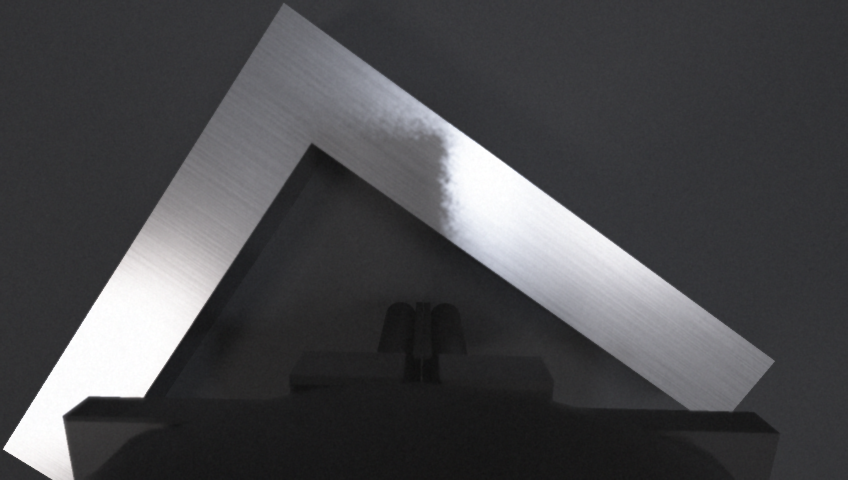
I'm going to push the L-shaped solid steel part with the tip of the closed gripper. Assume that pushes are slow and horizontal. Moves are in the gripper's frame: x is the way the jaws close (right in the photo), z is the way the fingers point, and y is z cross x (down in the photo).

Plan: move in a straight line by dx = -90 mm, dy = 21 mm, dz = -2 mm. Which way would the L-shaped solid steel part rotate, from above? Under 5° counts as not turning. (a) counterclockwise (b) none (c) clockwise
c

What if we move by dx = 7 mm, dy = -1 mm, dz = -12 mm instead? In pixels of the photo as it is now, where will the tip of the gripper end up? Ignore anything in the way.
(453, 360)
